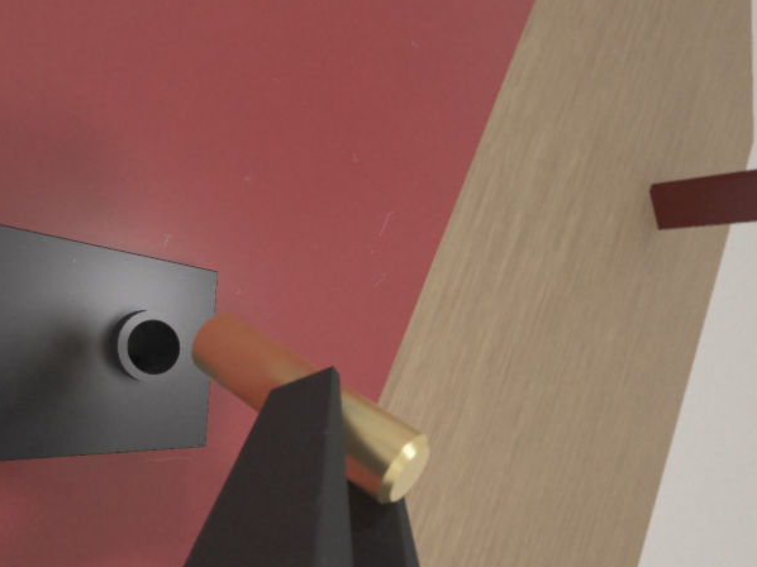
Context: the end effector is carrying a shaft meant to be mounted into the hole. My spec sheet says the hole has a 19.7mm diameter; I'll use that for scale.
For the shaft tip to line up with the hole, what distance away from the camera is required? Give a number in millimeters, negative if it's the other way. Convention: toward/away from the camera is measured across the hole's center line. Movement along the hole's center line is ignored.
2.3
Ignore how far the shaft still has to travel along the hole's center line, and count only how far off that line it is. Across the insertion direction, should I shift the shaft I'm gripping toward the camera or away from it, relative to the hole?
I should shift it away from the camera.
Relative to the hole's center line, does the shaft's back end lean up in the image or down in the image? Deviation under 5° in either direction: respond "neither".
Down
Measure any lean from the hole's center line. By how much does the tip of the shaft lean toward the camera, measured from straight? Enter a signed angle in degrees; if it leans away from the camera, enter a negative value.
13°
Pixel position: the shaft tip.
(214, 340)
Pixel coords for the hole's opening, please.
(154, 347)
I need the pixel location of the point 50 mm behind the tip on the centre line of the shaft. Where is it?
(341, 426)
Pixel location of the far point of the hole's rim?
(179, 350)
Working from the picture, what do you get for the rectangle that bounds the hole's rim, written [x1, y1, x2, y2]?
[127, 319, 180, 374]
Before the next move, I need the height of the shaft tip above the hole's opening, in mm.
43.2 mm
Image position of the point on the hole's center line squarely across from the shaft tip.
(219, 356)
